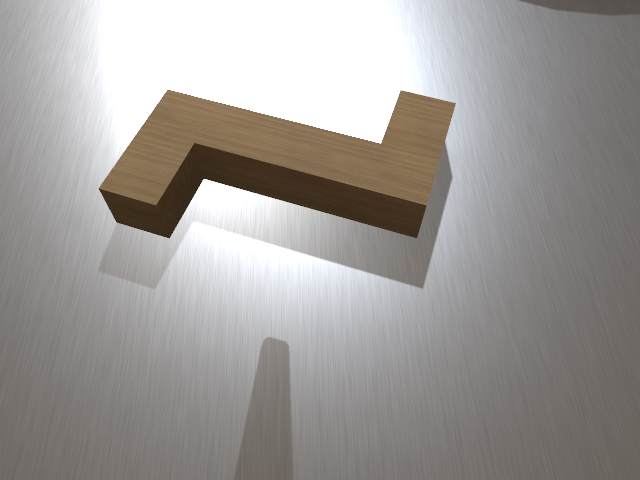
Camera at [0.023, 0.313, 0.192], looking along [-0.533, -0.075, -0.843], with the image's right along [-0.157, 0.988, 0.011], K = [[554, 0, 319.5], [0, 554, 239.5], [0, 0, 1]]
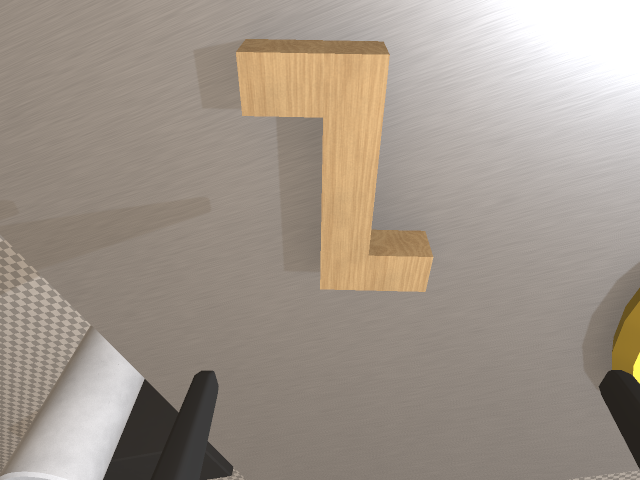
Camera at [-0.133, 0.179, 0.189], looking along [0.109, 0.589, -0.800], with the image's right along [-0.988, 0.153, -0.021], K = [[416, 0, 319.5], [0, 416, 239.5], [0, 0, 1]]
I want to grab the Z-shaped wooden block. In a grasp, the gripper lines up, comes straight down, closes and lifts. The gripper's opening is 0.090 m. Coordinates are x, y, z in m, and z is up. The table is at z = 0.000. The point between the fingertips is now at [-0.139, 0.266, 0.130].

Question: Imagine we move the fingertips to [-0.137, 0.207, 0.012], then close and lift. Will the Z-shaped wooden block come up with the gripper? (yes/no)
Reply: no

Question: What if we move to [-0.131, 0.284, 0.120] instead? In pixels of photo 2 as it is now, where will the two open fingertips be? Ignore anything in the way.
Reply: [215, 387] and [534, 387]

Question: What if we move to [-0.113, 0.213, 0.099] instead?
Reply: [64, 130] and [460, 122]
